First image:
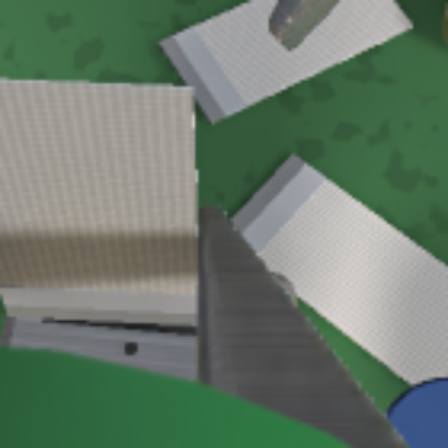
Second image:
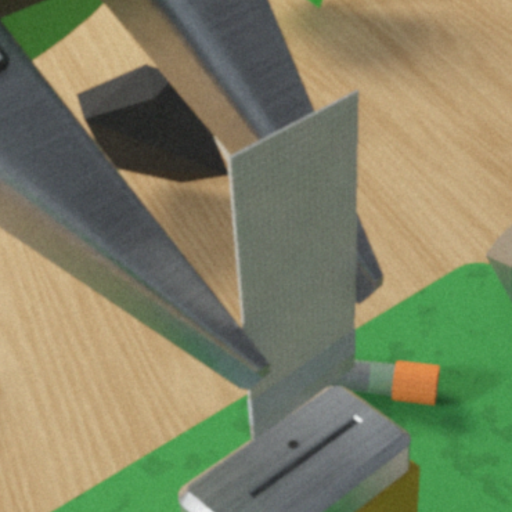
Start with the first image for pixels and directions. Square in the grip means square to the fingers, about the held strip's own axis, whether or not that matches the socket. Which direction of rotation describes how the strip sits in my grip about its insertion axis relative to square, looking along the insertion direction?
Clockwise
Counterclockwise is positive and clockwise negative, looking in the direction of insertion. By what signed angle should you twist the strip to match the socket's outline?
-2.5°
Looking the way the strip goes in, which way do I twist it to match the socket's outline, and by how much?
Clockwise, 2.5°
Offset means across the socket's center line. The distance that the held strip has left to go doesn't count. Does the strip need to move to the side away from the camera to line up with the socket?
Yes
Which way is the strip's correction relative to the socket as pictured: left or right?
Right
